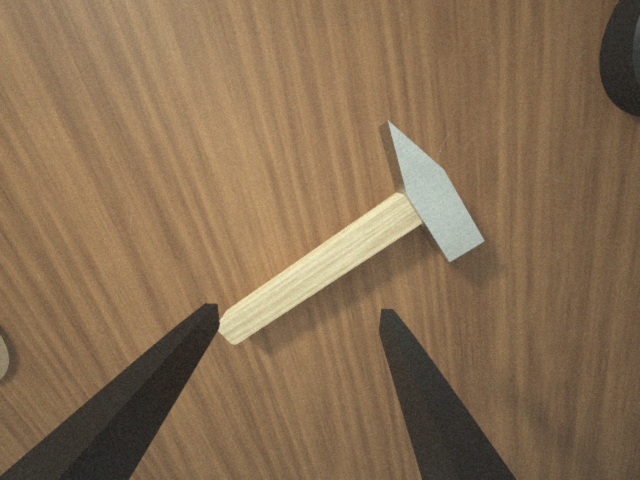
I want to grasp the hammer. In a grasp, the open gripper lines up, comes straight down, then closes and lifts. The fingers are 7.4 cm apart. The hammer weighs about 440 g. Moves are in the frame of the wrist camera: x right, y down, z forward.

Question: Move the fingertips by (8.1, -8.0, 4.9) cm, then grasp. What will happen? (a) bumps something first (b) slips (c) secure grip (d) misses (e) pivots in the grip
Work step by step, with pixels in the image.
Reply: Open fingertips: (372, 170) and (484, 173)
Their height above the table: 1.2 cm
Way in: clear.
The fingers overlap it by 1.4 cm from their tips.
Width at the pads: 3.2 cm
Once gripped, the pads press on it about 10° from head-on.
Weight: about 440 g
Center of mass: (415, 209), 2.5 cm horizontally from the middle of where it's gripped
The pads can hold that.
Answer: c
